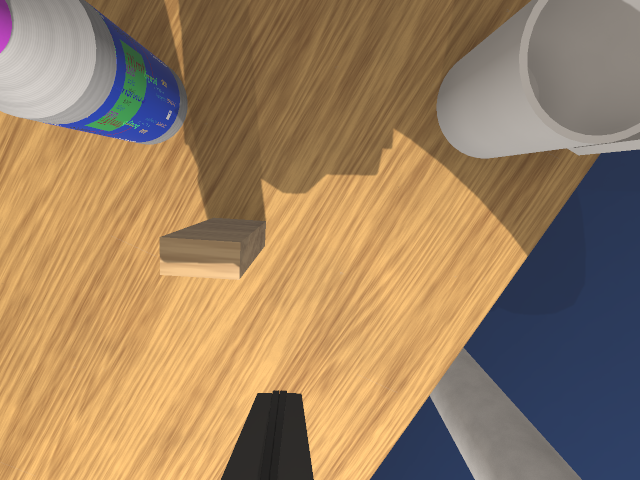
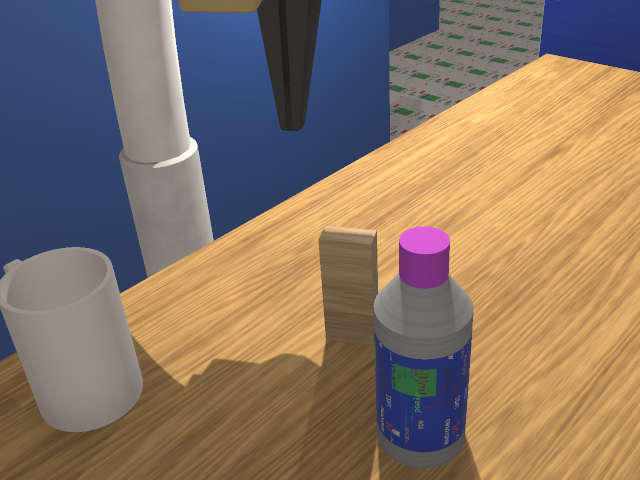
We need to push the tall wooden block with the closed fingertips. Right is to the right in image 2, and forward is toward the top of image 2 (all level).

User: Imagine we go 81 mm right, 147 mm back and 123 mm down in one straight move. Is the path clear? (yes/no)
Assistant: no
